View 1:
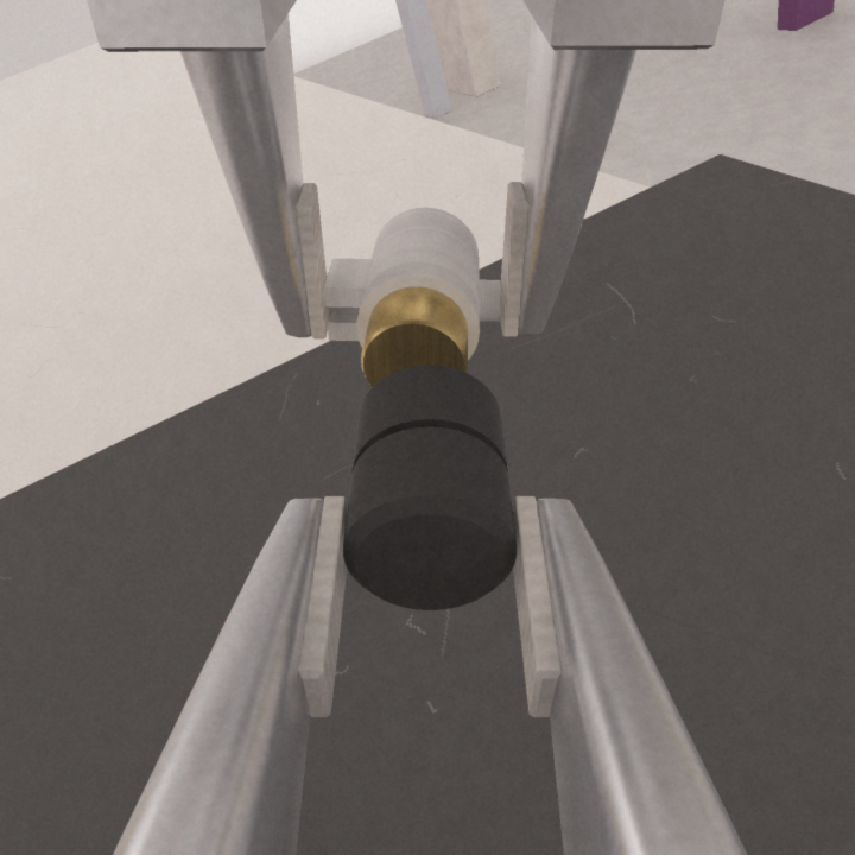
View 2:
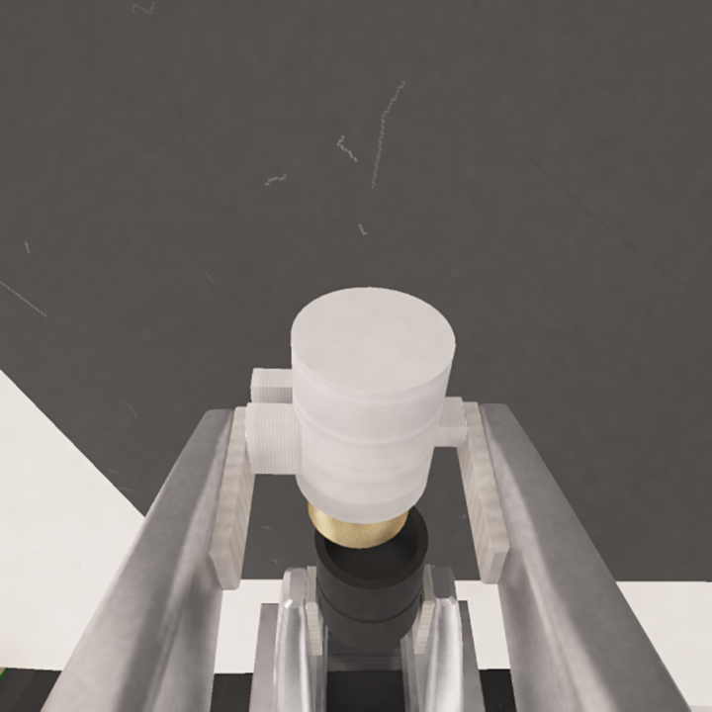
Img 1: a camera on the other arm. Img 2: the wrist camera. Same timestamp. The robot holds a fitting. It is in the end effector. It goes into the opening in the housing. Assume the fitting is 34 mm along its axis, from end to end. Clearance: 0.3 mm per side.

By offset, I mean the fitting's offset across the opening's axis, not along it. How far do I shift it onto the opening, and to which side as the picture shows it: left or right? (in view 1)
2.4 mm to the right
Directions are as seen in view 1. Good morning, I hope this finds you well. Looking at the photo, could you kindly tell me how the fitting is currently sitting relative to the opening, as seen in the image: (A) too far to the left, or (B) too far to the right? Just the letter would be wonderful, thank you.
A
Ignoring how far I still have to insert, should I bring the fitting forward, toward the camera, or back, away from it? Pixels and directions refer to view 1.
I should bring it back.
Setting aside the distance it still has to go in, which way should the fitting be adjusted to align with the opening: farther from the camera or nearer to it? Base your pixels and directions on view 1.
Farther
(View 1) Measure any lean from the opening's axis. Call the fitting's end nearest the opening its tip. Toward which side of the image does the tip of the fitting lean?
Left
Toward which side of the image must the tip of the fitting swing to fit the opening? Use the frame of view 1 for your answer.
Right
